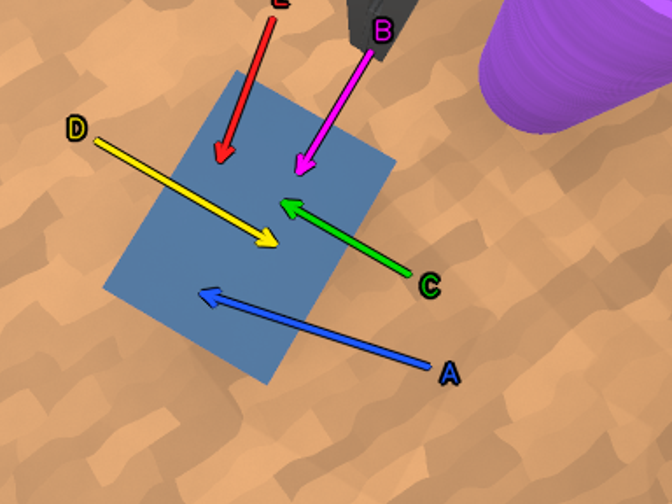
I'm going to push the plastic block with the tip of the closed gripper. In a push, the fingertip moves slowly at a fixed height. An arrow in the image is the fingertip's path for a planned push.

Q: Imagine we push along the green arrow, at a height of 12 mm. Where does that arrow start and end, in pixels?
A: From (408, 274) to (284, 203)

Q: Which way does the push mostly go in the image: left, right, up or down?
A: left

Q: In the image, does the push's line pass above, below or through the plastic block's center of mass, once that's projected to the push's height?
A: Above it

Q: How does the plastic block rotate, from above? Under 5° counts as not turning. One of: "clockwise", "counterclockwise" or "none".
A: counterclockwise
